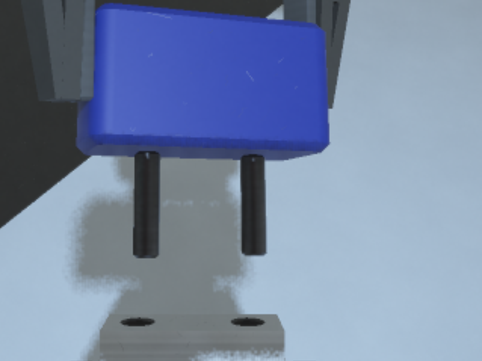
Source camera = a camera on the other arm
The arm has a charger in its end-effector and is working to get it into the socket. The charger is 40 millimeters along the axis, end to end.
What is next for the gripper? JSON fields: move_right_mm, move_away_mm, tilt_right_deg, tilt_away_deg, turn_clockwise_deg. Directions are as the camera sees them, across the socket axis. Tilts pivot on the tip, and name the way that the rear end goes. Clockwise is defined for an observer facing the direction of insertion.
{"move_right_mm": -1.5, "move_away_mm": 4.8, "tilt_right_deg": 0, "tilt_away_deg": -6, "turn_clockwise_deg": 17}
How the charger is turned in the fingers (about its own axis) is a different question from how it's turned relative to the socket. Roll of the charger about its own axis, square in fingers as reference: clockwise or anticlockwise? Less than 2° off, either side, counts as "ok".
Clockwise
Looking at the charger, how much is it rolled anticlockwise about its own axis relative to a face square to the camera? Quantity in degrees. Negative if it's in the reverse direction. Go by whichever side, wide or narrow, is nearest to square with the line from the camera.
17
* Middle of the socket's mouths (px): (192, 321)
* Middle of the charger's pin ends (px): (201, 256)
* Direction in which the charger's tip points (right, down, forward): [0.00, 0.98, -0.20]
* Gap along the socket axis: 11.8 mm
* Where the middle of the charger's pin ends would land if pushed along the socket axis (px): (201, 329)
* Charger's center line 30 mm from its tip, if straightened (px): (201, 79)
